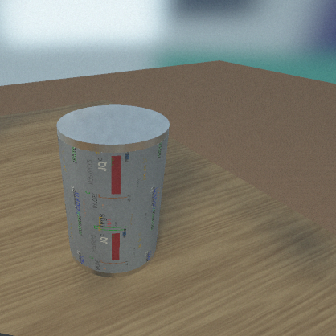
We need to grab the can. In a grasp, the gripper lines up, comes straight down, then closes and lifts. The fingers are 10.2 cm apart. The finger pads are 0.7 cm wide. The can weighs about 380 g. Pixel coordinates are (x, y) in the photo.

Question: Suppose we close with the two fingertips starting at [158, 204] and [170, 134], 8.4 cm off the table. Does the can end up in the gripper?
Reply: No.
